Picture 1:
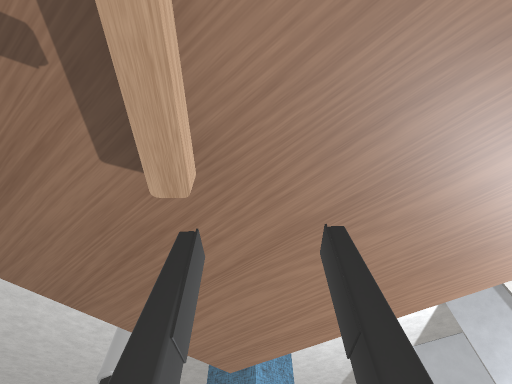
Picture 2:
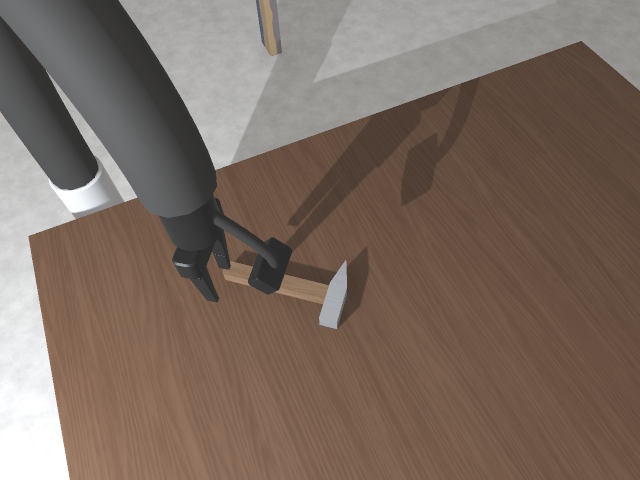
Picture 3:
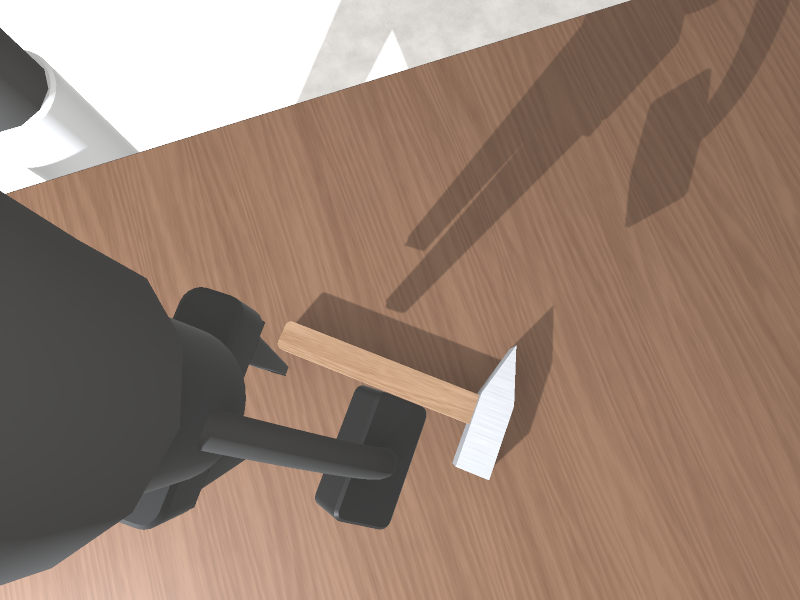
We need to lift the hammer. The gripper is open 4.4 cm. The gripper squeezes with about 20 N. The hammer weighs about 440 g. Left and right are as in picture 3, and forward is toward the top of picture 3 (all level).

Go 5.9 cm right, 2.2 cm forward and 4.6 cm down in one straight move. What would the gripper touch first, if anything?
Nothing
